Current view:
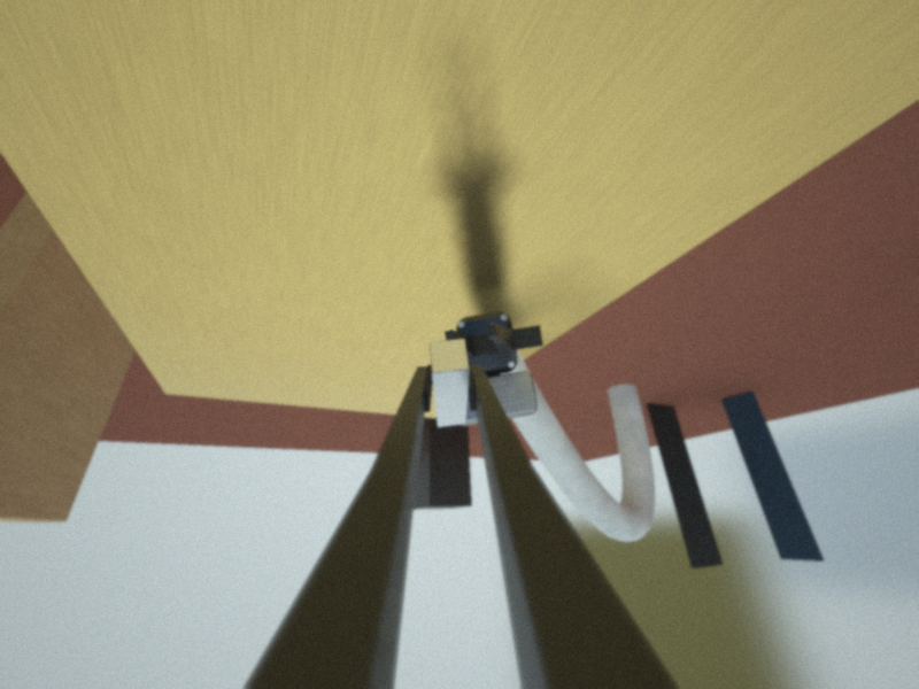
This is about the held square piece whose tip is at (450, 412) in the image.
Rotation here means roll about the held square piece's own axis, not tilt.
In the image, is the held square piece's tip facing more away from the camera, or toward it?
away
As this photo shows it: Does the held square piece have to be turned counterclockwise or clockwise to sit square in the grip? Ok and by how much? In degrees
5 degrees clockwise
